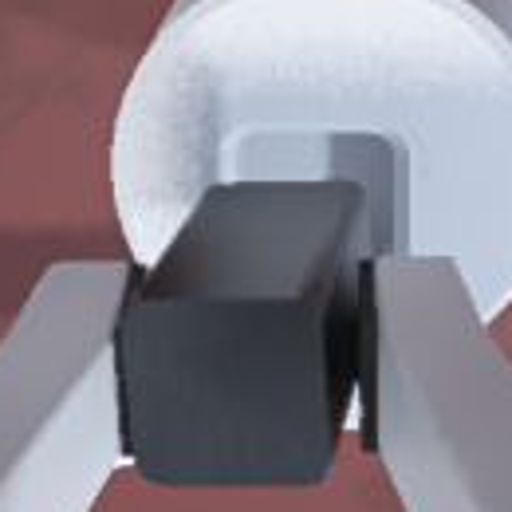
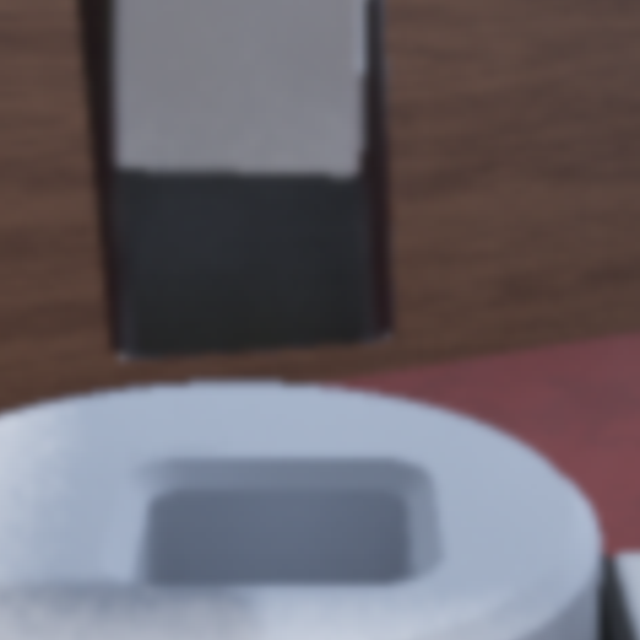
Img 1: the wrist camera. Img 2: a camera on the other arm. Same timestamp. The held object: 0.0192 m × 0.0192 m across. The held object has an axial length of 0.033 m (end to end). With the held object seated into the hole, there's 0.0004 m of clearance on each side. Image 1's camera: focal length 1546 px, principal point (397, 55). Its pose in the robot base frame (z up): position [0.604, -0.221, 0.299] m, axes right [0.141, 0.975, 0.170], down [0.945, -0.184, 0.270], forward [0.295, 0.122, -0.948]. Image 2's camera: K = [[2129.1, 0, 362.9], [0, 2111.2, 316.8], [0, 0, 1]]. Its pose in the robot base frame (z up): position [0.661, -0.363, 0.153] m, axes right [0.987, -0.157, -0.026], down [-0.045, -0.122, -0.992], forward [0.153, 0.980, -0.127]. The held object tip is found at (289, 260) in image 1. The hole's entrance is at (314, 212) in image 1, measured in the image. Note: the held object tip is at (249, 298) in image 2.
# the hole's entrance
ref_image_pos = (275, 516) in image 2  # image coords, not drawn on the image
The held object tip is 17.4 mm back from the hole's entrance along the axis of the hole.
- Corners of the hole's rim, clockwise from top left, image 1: (232, 137), (394, 138), (393, 285), (236, 284)
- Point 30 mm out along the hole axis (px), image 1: (295, 324)
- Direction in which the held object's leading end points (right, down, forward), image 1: [0.11, -0.25, 0.96]
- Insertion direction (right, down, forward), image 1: [0.02, -0.30, 0.95]
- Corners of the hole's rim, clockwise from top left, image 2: (149, 466), (406, 465), (417, 573), (125, 574)
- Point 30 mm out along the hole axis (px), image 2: (271, 117)
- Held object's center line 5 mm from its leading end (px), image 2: (245, 232)
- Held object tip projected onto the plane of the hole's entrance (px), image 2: (252, 525)
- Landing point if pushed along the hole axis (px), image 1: (300, 200)
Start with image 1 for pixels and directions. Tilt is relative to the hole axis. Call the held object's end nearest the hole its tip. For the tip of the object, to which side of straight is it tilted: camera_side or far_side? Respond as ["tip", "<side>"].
["tip", "far_side"]
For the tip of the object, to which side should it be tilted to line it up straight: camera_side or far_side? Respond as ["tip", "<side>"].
["tip", "camera_side"]
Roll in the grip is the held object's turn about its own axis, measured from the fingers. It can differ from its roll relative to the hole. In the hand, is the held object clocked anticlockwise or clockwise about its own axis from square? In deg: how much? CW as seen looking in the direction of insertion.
4° anticlockwise
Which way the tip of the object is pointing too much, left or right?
It points too much to the right.
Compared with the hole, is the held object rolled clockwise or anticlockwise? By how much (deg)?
4° anticlockwise
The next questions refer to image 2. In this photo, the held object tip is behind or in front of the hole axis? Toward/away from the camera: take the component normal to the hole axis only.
In front
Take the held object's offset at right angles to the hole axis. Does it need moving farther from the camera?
Yes.
